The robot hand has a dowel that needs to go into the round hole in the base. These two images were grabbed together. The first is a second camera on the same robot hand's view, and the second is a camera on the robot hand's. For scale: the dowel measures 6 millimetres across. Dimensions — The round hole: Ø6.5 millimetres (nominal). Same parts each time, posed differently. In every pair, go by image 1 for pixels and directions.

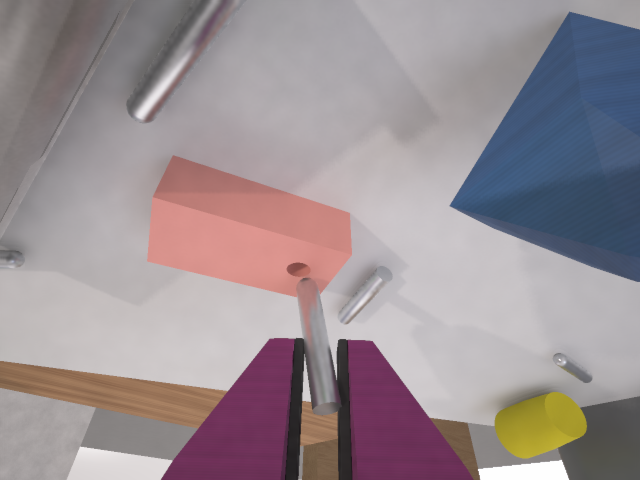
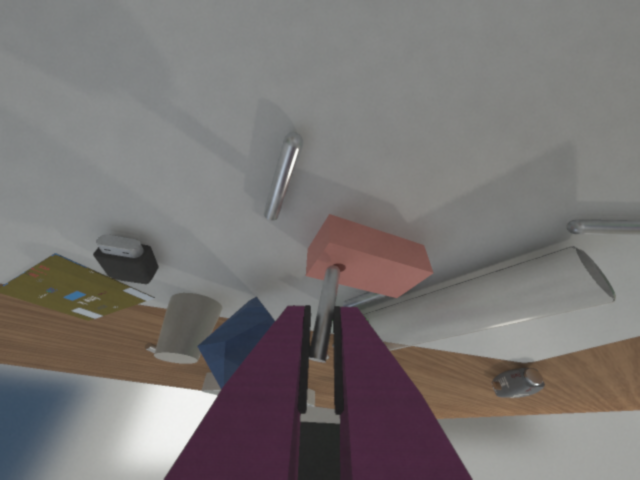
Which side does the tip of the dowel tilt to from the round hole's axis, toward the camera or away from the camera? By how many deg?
7° away
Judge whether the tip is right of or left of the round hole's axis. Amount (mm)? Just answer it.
2.2 mm right
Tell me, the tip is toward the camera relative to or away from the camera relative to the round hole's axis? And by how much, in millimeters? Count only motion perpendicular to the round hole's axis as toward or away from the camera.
2.9 mm away
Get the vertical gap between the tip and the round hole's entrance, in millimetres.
1.3

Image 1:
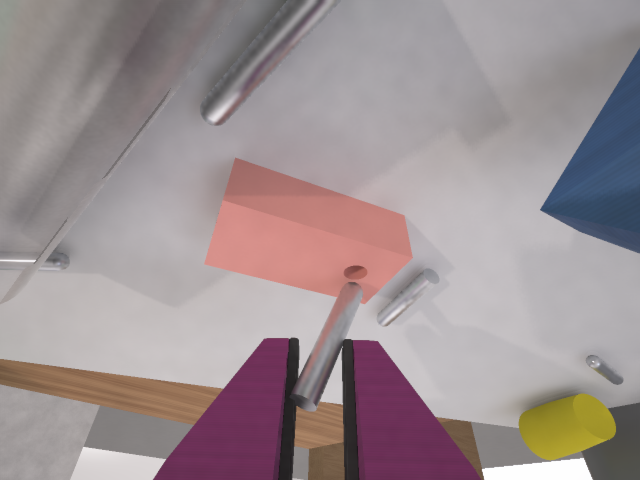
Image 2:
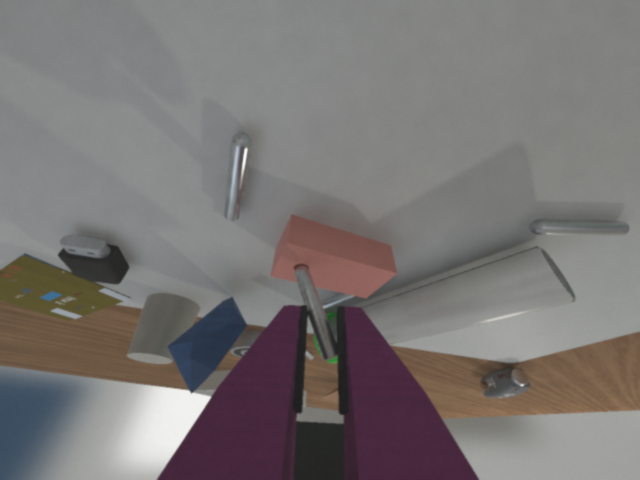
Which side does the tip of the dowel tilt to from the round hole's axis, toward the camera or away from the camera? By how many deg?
11° away
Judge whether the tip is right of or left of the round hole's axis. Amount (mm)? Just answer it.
0.3 mm left
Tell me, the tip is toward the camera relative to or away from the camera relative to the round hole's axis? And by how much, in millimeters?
3.4 mm away
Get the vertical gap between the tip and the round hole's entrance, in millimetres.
1.8
